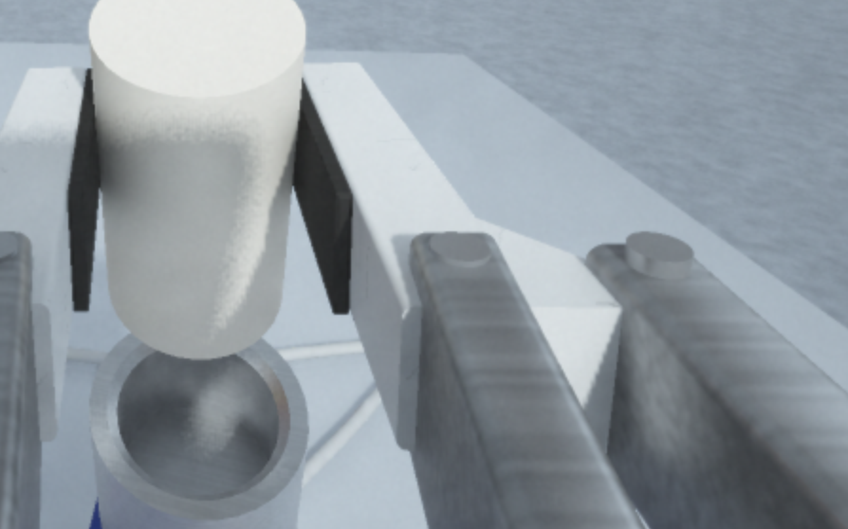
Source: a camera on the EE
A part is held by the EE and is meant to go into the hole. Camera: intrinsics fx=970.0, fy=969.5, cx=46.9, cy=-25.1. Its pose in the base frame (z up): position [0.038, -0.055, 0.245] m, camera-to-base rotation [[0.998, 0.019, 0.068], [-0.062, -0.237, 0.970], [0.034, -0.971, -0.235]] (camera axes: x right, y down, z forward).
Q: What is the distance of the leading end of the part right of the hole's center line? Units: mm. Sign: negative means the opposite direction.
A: -0.6
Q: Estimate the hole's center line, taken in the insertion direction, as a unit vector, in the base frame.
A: [0.14, 0.36, -0.92]
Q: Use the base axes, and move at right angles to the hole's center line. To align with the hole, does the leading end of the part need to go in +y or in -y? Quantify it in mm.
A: -y, 0.2 mm
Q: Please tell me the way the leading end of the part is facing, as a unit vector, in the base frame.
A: [0.14, 0.36, -0.92]
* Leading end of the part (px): (194, 281)
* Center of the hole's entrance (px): (197, 408)
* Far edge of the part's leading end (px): (194, 214)
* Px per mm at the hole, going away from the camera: 5.8
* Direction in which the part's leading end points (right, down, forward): [0.08, 0.81, 0.57]
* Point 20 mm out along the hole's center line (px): (197, 333)
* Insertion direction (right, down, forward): [0.08, 0.81, 0.57]
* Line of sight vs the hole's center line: 31°
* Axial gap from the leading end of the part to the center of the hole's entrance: 32.0 mm
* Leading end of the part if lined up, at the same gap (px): (198, 282)
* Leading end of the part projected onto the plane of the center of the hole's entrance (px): (193, 407)
